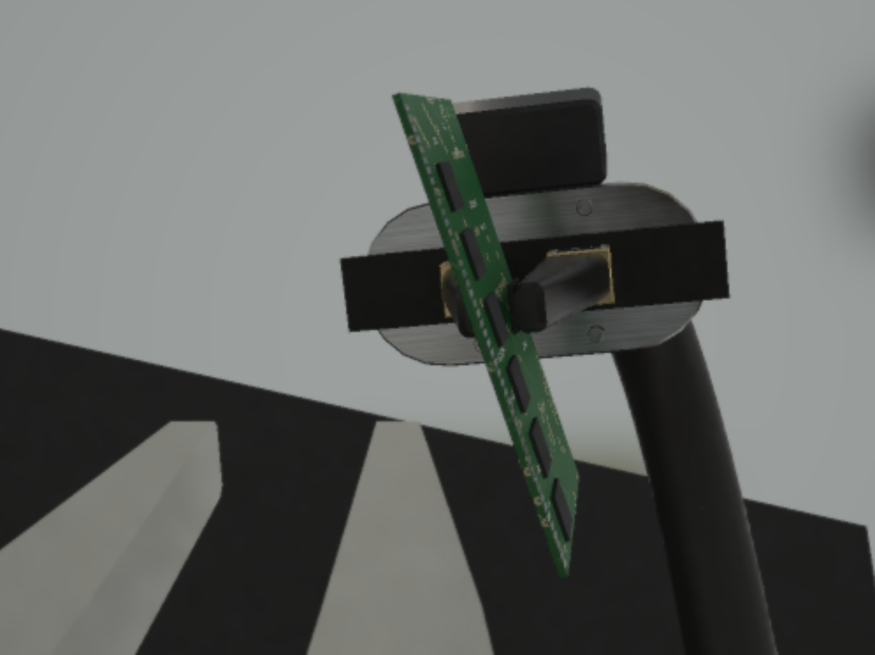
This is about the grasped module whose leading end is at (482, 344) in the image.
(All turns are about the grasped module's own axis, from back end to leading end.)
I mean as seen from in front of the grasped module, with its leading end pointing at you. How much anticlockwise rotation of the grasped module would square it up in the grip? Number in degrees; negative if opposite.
-13
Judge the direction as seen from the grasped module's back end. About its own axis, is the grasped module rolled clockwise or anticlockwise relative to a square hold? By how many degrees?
clockwise, 13°
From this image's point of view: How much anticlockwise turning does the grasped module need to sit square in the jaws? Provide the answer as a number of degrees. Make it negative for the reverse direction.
-13
